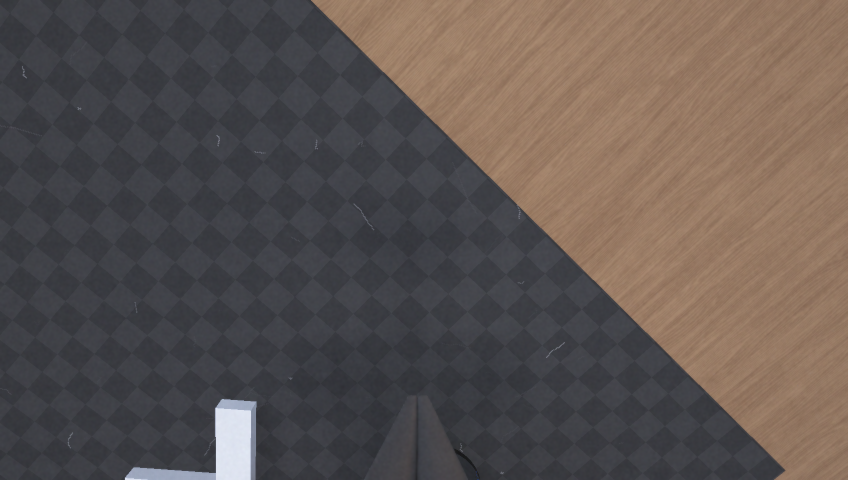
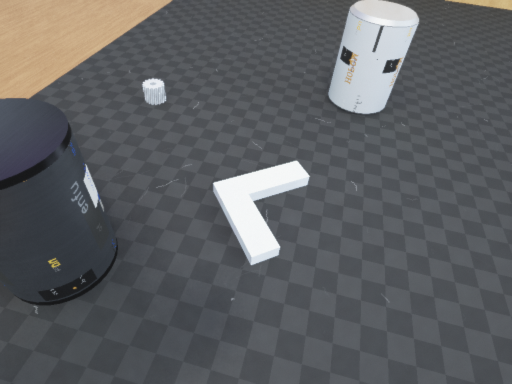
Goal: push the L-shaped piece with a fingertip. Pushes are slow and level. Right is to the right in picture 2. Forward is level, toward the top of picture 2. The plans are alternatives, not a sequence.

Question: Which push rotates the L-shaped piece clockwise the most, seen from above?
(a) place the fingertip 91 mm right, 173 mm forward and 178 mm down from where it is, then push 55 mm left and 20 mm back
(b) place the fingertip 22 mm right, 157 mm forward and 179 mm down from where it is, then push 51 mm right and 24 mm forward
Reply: (a)
